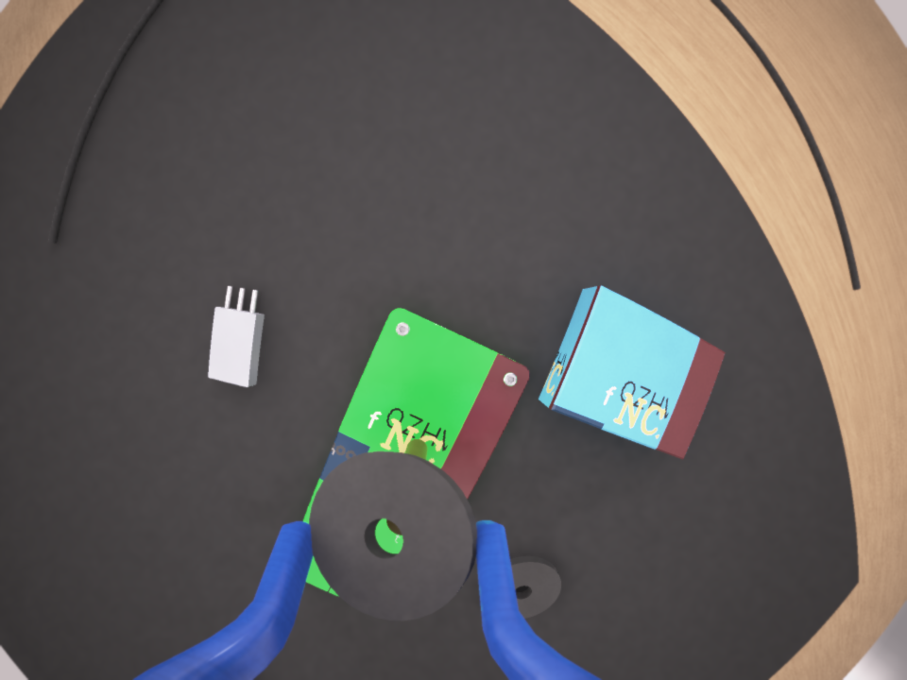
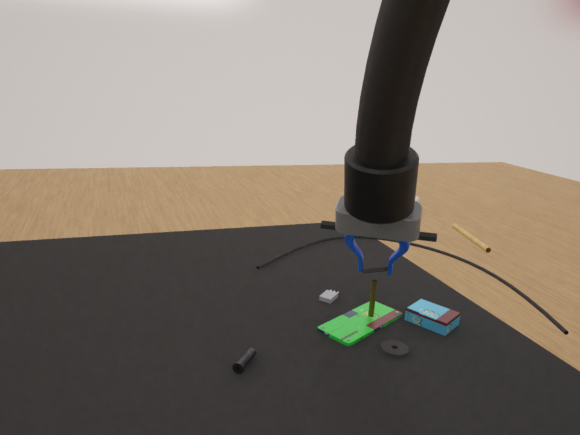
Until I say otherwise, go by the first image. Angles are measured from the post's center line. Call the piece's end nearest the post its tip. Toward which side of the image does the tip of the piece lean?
Right
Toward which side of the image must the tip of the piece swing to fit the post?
Left
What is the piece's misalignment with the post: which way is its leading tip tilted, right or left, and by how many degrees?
Right, 20.0 degrees
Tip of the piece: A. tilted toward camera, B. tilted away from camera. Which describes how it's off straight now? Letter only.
B
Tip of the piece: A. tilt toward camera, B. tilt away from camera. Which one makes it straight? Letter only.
A
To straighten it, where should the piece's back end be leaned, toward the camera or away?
It should be leaned away from the camera.
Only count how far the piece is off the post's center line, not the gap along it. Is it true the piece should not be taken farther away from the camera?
No
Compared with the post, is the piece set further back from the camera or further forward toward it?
Further forward
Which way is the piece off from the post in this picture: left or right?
left
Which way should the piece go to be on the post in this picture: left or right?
right
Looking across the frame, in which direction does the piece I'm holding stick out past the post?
To the left.
